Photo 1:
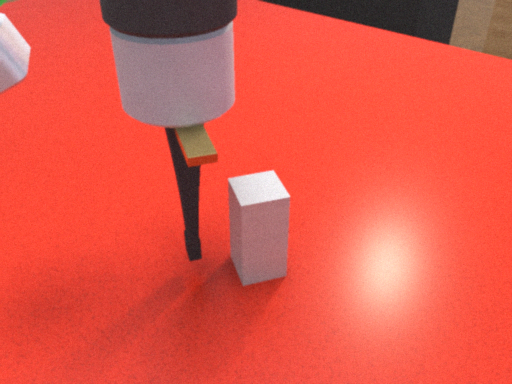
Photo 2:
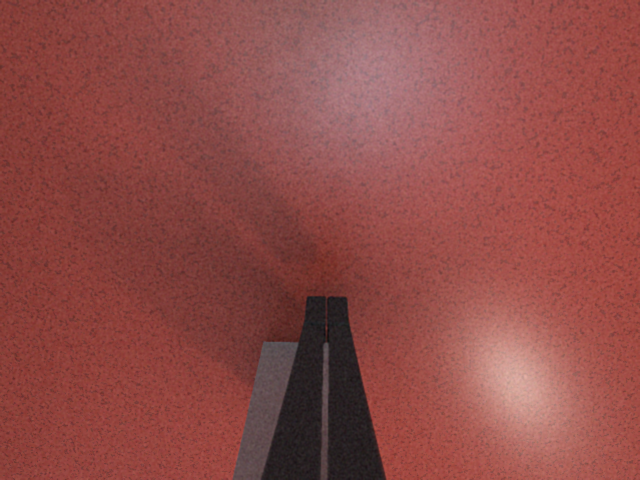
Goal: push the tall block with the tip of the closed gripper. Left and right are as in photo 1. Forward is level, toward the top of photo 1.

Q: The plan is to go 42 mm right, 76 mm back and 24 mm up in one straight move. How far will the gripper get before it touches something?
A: All the way
